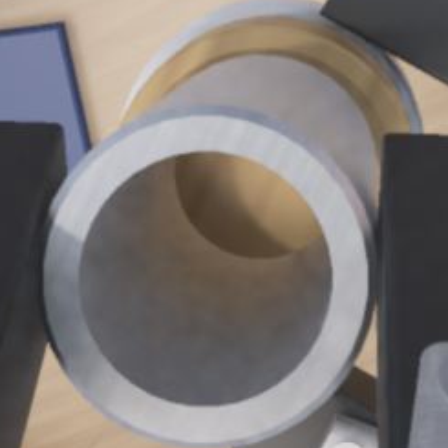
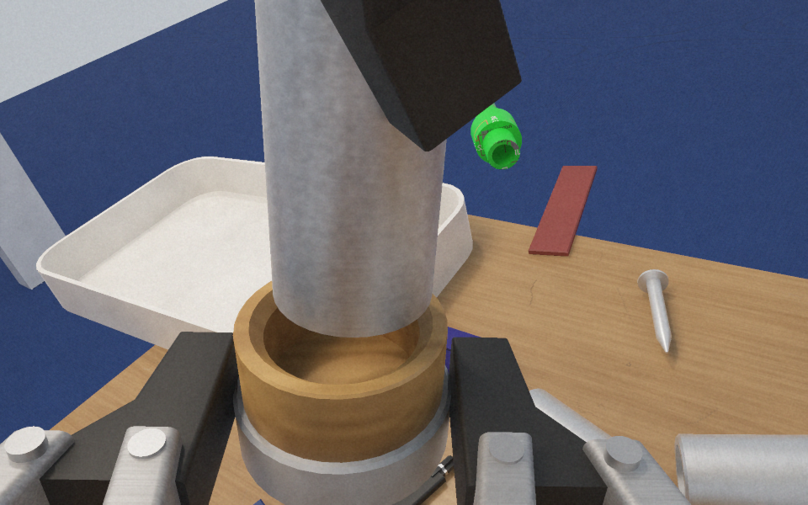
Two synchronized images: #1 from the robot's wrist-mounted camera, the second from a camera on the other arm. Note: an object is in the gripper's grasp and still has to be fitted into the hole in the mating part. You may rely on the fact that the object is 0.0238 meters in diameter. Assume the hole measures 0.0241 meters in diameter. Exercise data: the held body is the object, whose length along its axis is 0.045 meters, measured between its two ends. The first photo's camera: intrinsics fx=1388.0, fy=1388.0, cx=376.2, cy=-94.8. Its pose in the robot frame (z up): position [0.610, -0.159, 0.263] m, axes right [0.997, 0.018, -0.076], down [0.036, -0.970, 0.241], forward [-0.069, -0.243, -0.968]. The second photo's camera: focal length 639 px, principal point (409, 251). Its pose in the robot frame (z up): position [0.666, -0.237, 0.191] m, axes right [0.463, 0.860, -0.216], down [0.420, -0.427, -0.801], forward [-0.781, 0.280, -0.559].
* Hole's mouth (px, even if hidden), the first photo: (263, 180)
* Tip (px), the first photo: (260, 172)
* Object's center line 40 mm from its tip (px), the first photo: (214, 261)
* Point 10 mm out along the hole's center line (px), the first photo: (256, 201)
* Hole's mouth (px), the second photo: (341, 319)
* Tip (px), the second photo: (353, 287)
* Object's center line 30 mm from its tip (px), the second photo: (356, 91)
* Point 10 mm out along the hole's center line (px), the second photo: (340, 265)
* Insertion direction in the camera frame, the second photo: [-0.03, 0.84, 0.54]
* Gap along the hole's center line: 5.4 mm
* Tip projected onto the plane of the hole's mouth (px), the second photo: (353, 316)
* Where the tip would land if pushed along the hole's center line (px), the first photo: (264, 162)
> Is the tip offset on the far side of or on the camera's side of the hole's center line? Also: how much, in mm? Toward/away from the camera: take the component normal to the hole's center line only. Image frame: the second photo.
Far side, 0.7 mm
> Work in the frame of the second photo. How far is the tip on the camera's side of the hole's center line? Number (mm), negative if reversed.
-0.7
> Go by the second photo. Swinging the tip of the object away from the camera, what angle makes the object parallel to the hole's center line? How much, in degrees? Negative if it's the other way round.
+2
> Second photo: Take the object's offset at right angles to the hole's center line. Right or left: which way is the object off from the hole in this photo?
It's off to the right.
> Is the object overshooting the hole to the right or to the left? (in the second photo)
right
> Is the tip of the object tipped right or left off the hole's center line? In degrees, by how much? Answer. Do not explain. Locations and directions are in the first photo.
Right, 1 degree
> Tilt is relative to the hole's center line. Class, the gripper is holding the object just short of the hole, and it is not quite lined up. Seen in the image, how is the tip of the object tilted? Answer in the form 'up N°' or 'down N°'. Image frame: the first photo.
down 2°
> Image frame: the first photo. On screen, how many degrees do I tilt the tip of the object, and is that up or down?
2°, up
